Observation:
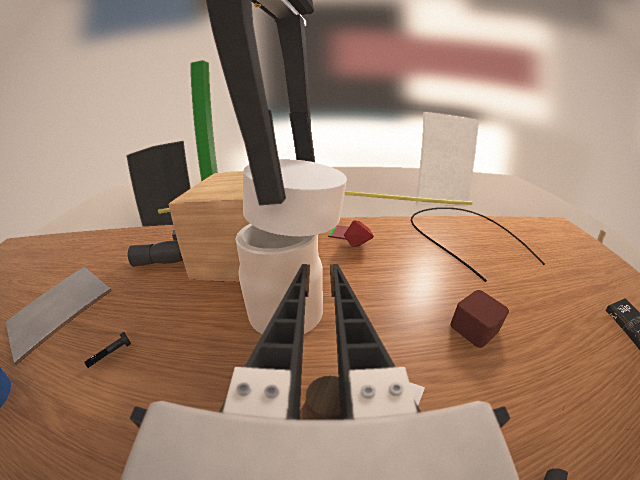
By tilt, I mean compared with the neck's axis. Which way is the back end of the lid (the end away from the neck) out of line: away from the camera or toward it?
Toward it
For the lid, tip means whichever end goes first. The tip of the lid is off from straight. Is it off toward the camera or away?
away
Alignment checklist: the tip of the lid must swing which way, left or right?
right
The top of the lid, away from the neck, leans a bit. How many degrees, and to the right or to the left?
8° to the right
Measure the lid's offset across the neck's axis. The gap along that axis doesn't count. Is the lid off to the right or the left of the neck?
It's off to the right.
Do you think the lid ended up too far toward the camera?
Yes
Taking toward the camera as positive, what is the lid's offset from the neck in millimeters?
3.9 mm
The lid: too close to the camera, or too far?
Too close
